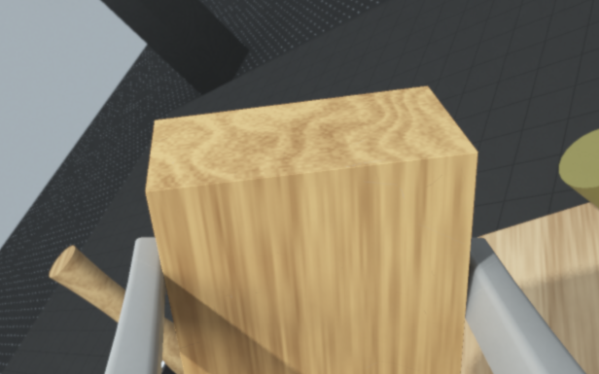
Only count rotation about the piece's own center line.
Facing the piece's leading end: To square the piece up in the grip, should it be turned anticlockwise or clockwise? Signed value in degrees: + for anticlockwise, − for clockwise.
+8
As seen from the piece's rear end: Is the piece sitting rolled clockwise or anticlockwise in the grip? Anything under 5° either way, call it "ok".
anticlockwise
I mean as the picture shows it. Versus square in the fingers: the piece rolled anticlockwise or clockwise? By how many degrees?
anticlockwise, 8°
